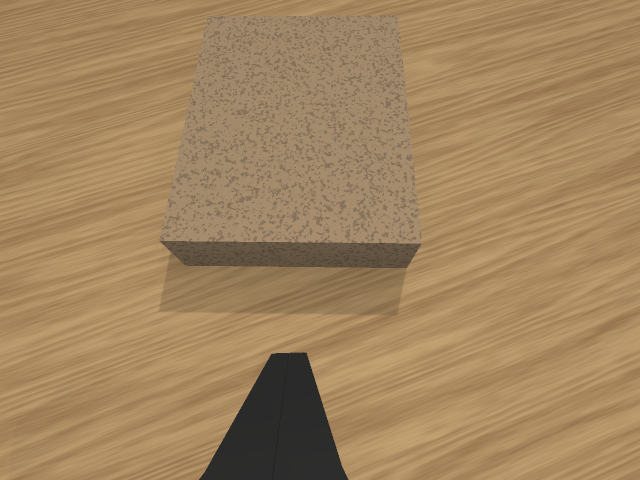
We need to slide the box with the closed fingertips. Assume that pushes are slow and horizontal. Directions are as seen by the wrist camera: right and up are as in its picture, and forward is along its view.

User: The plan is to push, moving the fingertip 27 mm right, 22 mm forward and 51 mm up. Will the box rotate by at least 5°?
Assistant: Yes.
